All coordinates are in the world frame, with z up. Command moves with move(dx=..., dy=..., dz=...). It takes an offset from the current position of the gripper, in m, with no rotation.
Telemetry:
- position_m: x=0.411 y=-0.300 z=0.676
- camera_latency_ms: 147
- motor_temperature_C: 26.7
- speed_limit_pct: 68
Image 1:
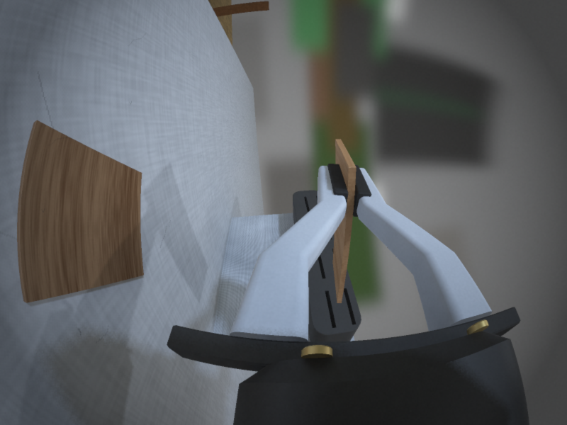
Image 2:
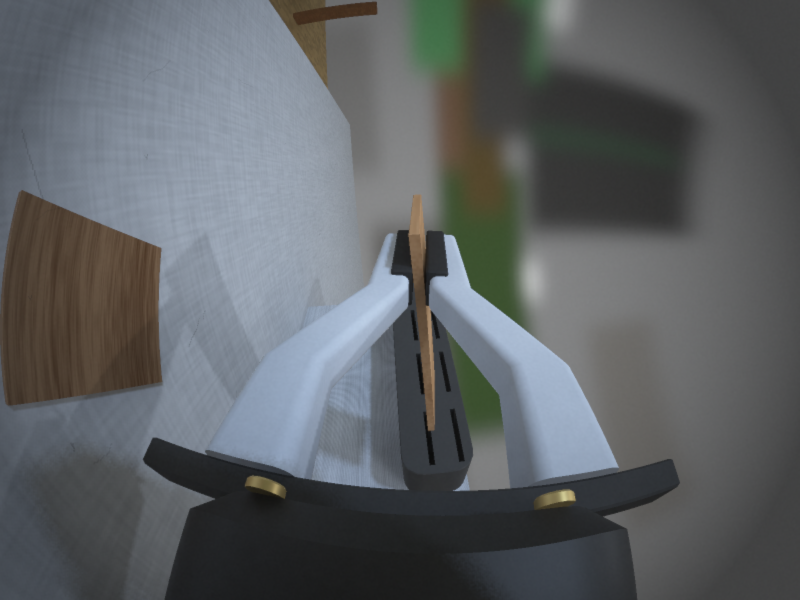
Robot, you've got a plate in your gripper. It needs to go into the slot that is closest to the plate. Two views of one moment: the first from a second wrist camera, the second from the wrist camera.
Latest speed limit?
68%
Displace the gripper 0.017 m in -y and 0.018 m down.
move(dx=0.000, dy=-0.017, dz=-0.018)
